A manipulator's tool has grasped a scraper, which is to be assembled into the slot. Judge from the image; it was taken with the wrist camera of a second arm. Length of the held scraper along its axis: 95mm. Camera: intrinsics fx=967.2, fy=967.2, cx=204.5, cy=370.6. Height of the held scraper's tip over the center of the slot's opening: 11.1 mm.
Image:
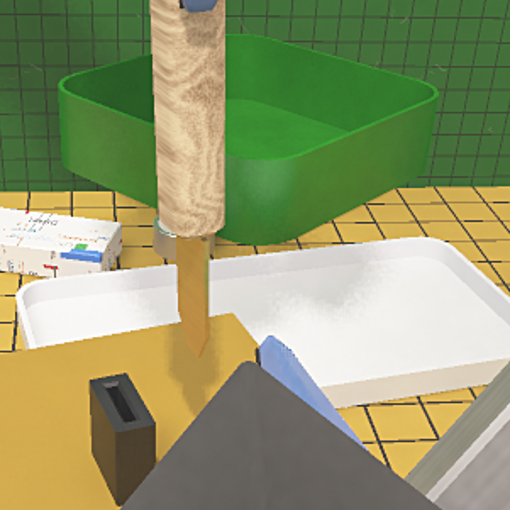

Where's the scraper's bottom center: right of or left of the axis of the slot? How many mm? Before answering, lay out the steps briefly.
Bottom at (194,351), slot at (121,401)
Gap along the axis ≈ 11.1 mm
Pushed straight in, it lands at (192,389)
Its miss has a component of 71.4 px right
Scale that way ≈ 4.09 px/mm
Offset = 71.4 / 4.09 = 17.5 mm
Final answer: Right, 17.5 mm

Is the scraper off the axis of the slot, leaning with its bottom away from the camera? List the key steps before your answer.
Bottom at (194,351)
50 mm back along its center line: (190,157)
If it were straight, that would be at (200,154)
The difference has a component of 3.4 px towards the camera
At about 1.82 px/mm, that's 3.4 / 1.82 = 1.9 mm
Its top leans asin(1.9 / 50) = 2° that way, so its bottom points away from the camera
Final answer: Yes

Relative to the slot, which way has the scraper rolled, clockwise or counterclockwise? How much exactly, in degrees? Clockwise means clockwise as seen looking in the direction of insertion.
Counterclockwise, 6°

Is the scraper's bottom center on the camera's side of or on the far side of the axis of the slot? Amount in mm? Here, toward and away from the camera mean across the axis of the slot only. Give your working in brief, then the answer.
Bottom at (194,351), slot at (121,401)
Gap along the axis ≈ 11.1 mm
Pushed straight in, it lands at (192,389)
Its miss has a component of 13.0 px away from the camera
Scale that way ≈ 2.4 px/mm
Offset = 13.0 / 2.4 = 5.4 mm
Final answer: Far side, 5.4 mm

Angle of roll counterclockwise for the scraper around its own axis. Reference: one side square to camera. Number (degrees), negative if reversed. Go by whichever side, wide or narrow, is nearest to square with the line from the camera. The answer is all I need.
27

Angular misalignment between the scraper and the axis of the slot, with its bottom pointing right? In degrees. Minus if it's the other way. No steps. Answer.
3

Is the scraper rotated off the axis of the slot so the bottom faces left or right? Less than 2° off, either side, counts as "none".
Right
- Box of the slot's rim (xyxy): [106, 383, 136, 420]
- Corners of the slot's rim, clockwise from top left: (106,385), (117,383), (136,418), (125,420)
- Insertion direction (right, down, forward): [-0.03, 0.82, 0.57]
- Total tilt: 3°
